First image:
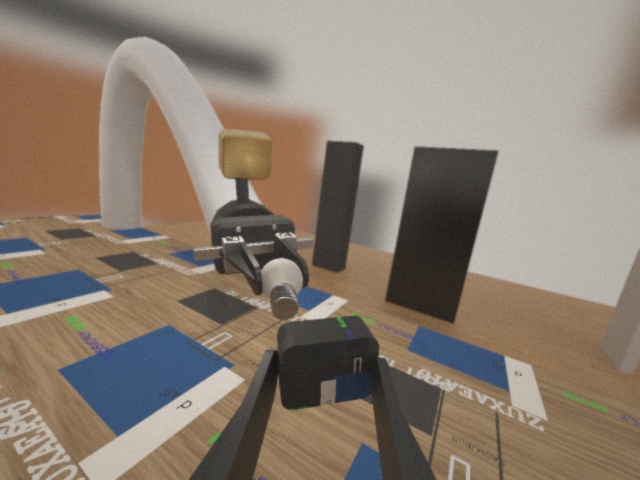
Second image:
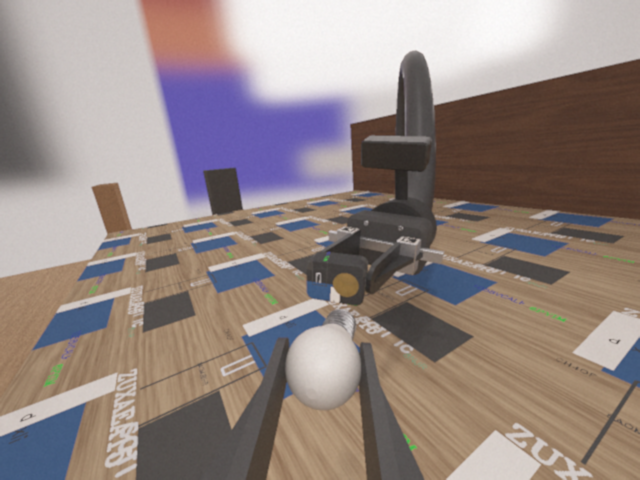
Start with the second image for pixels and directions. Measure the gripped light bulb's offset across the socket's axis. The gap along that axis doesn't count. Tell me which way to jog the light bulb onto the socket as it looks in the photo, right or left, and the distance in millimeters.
Left, 5 millimeters
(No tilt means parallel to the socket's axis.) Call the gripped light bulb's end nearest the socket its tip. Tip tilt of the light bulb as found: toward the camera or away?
As found, the tip is tilted 4° away from the camera.
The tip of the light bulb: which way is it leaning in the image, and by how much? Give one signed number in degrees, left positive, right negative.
-2°
